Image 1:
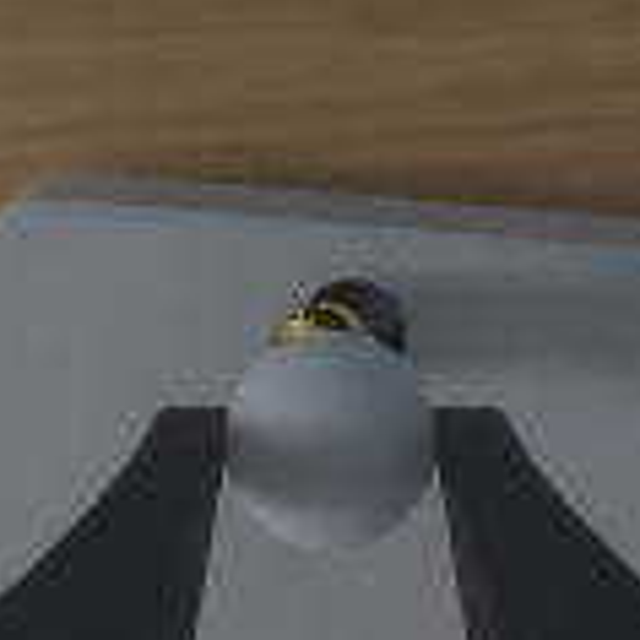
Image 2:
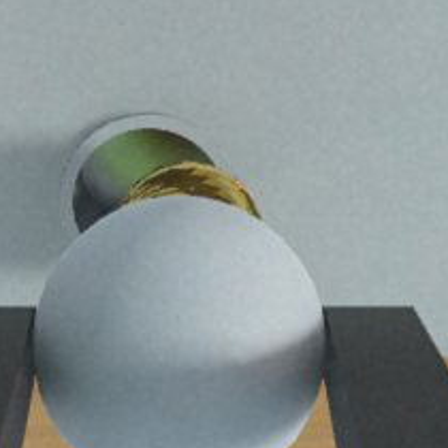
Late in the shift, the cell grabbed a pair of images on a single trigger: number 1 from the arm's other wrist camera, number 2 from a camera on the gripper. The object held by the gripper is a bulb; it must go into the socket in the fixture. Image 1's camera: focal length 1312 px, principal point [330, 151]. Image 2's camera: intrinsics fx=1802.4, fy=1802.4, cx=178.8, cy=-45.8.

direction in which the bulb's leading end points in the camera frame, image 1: [-0.03, -0.18, 0.98]
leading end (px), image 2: [190, 230]
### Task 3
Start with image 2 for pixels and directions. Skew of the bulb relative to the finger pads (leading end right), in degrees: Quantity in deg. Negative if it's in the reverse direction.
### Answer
2
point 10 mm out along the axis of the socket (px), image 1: [354, 356]
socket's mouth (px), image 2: [148, 202]
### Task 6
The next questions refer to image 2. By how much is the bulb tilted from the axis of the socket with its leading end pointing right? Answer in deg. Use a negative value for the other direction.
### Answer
2
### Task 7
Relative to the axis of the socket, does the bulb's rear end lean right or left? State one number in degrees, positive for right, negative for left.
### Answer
-2
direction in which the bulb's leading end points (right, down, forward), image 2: [0.03, -0.15, 0.99]
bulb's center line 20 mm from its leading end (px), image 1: [328, 409]
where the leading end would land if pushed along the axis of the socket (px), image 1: [322, 331]
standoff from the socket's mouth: 8.3 mm
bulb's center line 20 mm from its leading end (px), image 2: [182, 304]
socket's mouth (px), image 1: [353, 332]
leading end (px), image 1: [323, 351]
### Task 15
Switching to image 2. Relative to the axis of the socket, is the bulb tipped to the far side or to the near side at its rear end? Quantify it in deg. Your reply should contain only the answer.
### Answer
0 deg
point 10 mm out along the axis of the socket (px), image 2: [146, 234]
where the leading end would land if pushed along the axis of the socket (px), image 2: [190, 204]
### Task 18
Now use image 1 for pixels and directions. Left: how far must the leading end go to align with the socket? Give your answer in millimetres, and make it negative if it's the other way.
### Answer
-4.0
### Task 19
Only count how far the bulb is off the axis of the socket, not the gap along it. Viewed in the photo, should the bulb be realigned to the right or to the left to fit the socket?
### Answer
Right
